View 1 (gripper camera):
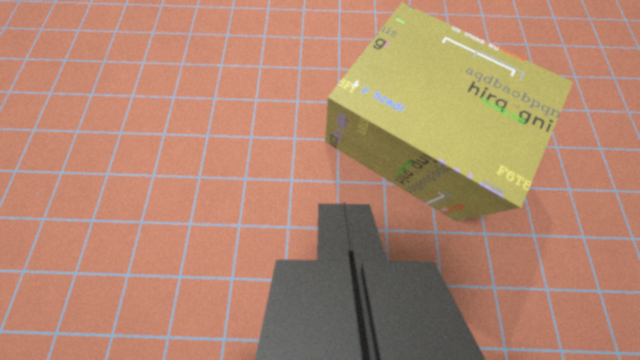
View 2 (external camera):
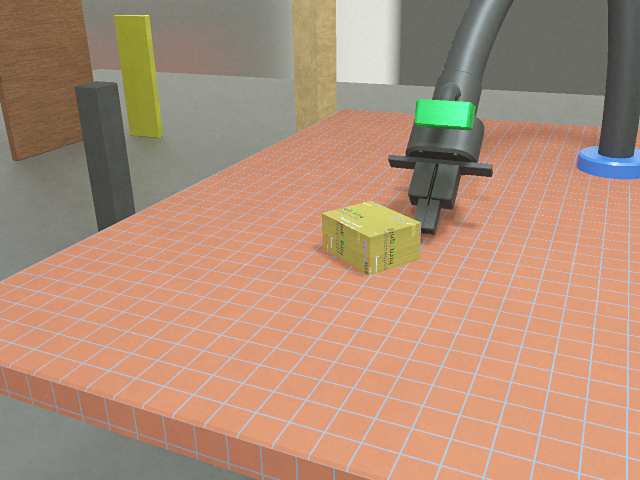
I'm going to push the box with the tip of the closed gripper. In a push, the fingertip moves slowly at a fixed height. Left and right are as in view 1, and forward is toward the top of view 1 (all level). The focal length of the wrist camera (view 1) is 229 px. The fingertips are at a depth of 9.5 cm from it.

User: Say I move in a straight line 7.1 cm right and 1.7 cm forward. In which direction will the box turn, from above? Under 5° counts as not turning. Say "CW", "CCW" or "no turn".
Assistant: CCW
